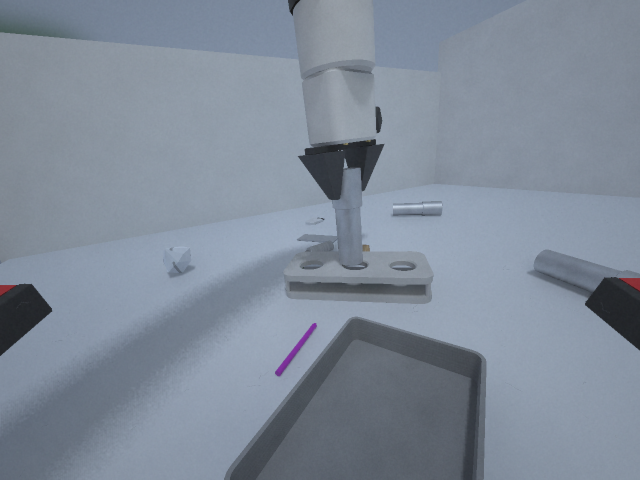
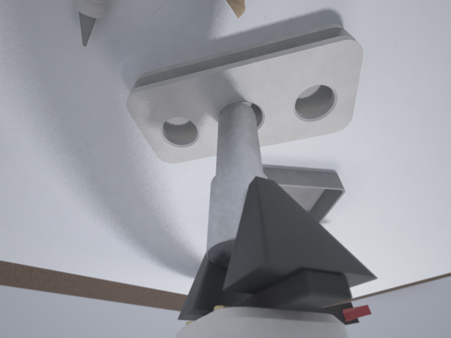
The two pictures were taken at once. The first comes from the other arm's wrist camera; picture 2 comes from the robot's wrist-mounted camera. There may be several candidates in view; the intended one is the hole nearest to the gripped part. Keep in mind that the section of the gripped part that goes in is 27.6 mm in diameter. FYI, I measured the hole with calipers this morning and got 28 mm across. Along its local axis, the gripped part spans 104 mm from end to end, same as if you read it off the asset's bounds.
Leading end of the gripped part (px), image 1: [351, 260]
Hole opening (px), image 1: [355, 264]
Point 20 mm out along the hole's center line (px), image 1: [354, 248]
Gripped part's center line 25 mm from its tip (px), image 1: [349, 240]
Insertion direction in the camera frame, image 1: [0.08, 0.94, 0.32]
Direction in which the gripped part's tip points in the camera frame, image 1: [0.10, 0.95, 0.30]
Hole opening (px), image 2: [244, 119]
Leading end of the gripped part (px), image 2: [236, 118]
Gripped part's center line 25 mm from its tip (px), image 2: [237, 140]
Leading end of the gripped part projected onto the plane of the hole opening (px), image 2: [236, 116]
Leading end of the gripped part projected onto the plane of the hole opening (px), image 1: [351, 263]

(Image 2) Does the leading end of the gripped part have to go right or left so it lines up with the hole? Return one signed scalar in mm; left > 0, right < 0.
-5.4

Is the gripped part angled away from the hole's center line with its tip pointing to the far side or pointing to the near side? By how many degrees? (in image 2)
1° to the far side

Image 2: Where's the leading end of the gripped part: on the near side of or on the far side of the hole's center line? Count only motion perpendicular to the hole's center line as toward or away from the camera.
Near side

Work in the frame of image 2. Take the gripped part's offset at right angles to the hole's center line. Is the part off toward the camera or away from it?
toward
